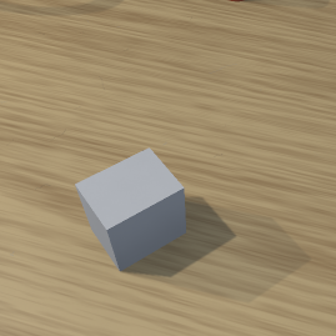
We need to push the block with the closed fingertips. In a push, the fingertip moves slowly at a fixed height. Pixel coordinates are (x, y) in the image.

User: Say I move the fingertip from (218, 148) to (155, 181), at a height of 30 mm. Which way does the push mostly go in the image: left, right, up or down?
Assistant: left

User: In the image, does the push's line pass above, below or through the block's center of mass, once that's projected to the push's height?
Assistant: Through it

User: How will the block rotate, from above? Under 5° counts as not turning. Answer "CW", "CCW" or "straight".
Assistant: straight
